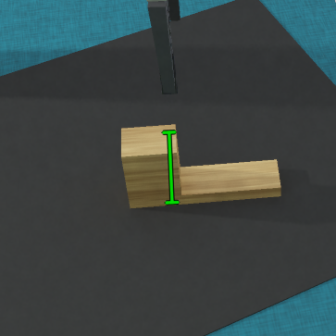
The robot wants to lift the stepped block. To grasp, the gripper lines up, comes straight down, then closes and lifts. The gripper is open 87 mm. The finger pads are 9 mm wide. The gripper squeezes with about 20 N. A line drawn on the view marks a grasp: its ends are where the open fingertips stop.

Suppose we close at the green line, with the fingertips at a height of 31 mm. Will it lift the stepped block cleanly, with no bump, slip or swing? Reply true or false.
true
